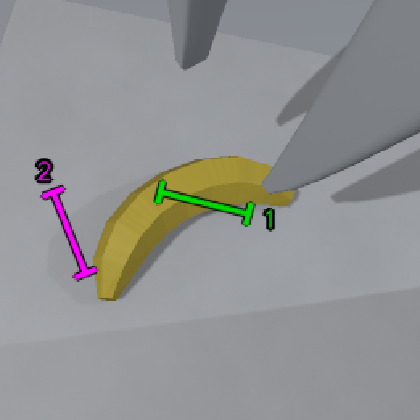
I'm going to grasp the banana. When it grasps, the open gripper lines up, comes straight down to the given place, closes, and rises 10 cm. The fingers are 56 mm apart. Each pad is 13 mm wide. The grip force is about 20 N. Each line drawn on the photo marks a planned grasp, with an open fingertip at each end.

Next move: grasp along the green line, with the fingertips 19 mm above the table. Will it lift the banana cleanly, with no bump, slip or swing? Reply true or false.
false
